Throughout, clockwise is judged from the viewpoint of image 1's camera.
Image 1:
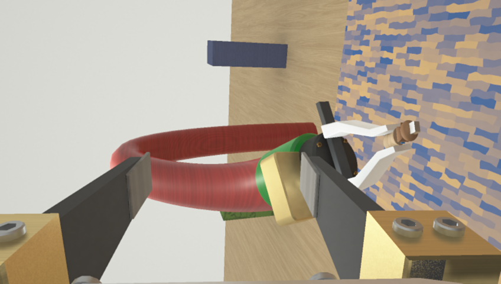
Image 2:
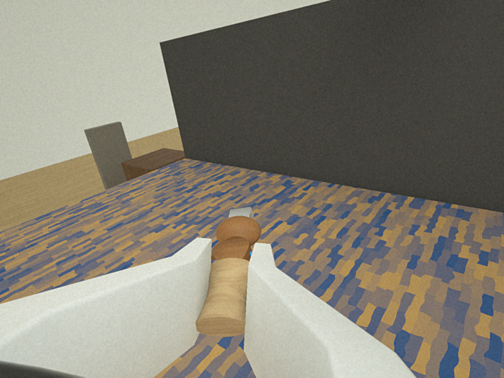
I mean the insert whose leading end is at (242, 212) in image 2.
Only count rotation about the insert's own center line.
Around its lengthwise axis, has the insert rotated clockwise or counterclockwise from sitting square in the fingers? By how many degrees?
Clockwise, 15°
